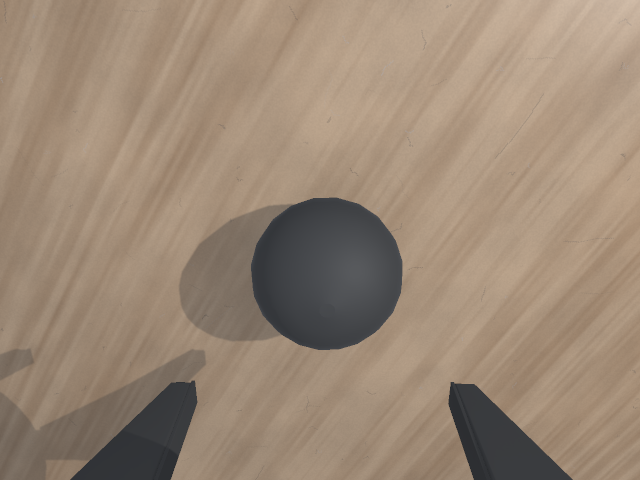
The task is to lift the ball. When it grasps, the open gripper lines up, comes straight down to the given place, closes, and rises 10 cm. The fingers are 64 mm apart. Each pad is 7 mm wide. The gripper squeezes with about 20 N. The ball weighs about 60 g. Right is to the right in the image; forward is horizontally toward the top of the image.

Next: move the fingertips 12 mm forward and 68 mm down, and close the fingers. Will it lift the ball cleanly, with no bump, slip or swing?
Yes

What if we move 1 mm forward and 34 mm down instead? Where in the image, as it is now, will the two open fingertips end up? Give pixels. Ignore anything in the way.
(221, 318) and (424, 319)
